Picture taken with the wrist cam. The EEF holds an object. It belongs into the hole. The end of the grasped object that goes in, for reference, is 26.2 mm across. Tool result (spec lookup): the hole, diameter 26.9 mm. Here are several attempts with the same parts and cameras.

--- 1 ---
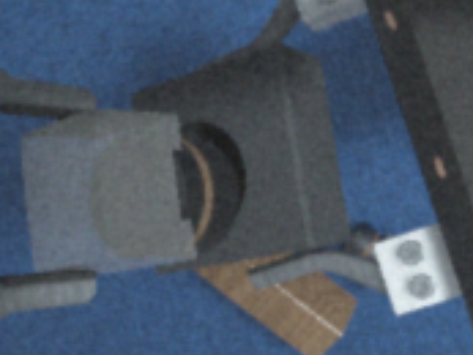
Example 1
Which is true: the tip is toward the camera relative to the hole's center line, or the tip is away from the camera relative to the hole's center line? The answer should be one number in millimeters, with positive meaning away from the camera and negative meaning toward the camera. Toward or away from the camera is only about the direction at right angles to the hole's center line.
-0.4
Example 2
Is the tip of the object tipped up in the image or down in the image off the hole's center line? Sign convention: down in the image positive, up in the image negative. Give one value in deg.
2
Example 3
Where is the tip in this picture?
[192, 196]

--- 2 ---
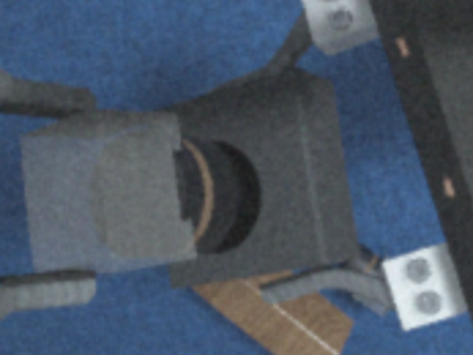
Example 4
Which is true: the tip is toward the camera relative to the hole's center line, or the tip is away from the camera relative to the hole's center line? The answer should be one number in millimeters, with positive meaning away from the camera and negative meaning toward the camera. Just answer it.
0.0
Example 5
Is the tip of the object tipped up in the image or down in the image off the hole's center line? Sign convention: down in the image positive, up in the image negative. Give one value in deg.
0
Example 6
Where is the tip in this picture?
[192, 196]
